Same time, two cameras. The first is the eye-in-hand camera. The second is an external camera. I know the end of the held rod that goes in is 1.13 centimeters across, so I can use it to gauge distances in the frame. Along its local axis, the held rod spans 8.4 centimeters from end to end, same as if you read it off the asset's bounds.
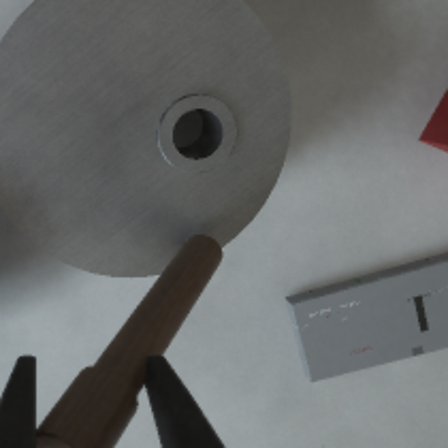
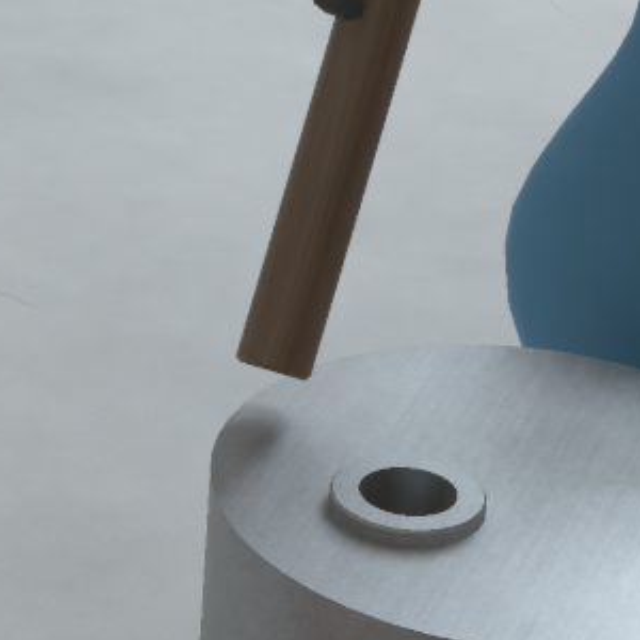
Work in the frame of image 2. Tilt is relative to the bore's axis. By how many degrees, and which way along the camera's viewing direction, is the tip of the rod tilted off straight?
28° toward the camera

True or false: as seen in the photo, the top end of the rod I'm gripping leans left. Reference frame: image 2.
False

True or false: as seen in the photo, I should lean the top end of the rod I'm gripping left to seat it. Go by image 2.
True

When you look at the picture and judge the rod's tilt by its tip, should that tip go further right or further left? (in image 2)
The tip should go further right.

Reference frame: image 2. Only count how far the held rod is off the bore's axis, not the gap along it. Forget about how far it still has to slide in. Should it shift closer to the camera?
Yes

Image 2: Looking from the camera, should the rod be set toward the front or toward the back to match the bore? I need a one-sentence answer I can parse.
It should be set toward the front.

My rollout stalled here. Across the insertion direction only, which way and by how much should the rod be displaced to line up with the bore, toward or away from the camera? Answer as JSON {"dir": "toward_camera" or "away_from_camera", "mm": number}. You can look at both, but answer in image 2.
{"dir": "toward_camera", "mm": 24.5}

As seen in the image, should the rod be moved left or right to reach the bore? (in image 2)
Right
